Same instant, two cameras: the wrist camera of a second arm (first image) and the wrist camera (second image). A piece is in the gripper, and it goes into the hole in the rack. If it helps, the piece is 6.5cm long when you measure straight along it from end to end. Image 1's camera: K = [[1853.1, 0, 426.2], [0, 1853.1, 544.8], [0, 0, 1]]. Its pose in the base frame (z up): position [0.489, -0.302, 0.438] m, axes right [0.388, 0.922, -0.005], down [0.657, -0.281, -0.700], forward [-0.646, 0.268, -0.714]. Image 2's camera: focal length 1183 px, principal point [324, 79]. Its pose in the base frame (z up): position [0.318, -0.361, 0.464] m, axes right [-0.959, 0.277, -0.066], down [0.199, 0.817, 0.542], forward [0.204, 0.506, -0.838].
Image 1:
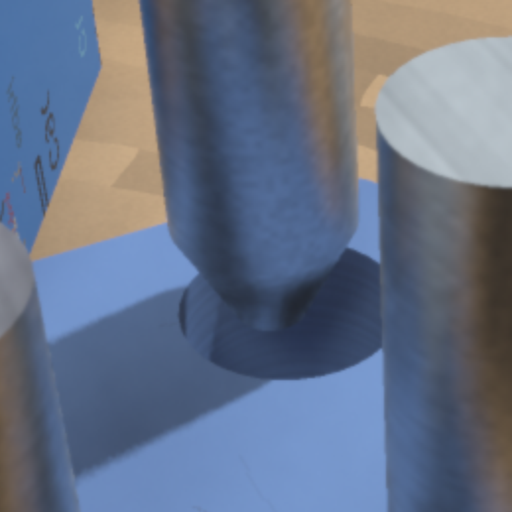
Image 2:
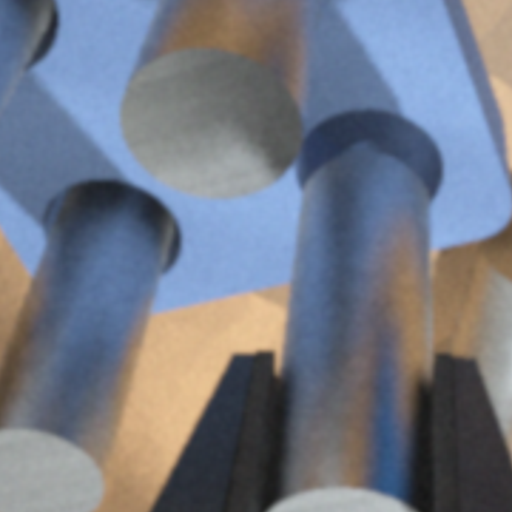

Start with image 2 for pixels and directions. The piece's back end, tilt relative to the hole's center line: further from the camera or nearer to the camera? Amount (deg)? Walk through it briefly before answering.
If it were straight, the piece would be seen about 37° from end-on
It's seen about 37° from end-on
Its back end leans 37 - 37 = 0°
Answer: 0 degrees
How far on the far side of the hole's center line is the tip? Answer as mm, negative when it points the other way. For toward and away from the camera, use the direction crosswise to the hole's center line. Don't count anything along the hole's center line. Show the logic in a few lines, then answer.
Image 2: tip at [368, 160], hole at [369, 170]
Image 1: tip at [271, 308], hole at [291, 306]
Let g be the gap along the axis, d the offset away from image 2's camera, and s the offset to the right in image 2
s ≈ -0.2 mm
In image 2 it looks -1.4 mm out along the axis: 0.61 g + 0.8 d = -1.4
In image 1 it looks 0.0 mm out along the axis: 0.79 g + 0.62 s = 0.0
Solving: g = 0.2 mm, d = -1.9 mm
Answer: -1.9
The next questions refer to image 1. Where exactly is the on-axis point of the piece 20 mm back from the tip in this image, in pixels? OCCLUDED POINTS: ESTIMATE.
[257, 133]
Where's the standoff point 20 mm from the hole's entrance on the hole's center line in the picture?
[278, 132]
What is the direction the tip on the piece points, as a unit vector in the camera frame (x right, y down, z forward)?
[0.01, 0.70, 0.71]
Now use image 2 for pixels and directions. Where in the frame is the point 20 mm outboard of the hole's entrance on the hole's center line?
[363, 260]
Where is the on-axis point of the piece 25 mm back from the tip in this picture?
[361, 275]
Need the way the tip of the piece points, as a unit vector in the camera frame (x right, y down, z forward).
[0.07, -0.54, 0.84]
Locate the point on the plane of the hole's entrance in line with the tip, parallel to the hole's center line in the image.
[368, 159]
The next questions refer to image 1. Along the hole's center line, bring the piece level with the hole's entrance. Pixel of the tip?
[271, 309]
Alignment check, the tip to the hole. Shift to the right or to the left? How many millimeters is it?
Right, 1.9 mm
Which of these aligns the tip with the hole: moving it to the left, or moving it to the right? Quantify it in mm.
Right, 1.9 mm
